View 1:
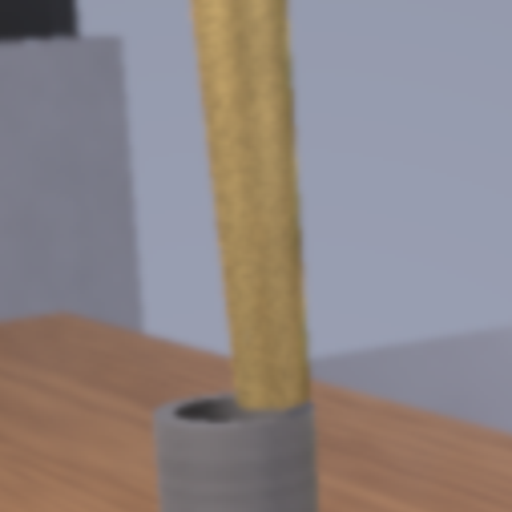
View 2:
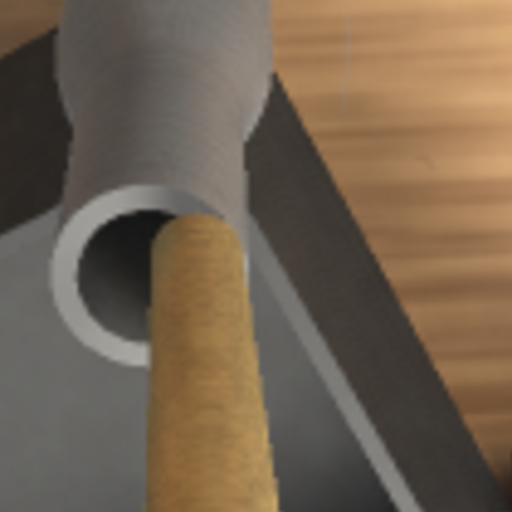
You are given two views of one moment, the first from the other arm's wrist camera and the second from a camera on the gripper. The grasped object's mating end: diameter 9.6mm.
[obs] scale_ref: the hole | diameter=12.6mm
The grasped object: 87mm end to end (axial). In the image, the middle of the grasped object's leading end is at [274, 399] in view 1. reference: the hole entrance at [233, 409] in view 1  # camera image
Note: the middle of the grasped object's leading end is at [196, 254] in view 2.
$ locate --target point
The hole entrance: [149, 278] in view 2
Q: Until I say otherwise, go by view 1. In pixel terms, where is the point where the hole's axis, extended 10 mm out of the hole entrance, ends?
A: [227, 312]
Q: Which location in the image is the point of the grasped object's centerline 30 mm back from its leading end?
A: [247, 95]
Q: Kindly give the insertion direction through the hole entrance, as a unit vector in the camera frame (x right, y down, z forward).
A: [0.05, 0.92, 0.38]
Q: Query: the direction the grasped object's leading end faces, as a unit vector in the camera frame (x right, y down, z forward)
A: [0.09, 0.90, 0.43]
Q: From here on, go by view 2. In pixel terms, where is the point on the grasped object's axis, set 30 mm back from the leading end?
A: [207, 443]
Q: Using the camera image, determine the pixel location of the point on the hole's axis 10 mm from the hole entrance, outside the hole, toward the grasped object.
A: [146, 329]
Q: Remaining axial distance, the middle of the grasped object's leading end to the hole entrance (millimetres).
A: 1.3 mm
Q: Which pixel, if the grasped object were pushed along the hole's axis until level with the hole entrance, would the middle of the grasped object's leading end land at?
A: [196, 248]
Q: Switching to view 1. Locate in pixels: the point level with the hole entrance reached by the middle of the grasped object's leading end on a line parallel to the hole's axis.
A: [274, 411]
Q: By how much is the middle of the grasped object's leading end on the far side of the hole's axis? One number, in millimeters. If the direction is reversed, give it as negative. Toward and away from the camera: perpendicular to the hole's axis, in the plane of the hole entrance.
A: -2.5
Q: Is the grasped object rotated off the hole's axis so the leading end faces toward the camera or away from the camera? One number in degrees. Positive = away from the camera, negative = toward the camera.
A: 3
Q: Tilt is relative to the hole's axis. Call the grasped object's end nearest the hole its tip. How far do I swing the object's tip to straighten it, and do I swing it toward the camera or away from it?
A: 3°, toward the camera
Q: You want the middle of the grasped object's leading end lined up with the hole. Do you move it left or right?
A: Left
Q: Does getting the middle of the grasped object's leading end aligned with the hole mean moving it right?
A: No
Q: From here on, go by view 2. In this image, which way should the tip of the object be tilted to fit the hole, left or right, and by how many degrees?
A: Right, 2 degrees
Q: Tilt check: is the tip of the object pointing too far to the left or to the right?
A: left
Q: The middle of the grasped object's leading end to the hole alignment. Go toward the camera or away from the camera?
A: Away
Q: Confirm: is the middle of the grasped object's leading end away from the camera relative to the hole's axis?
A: No
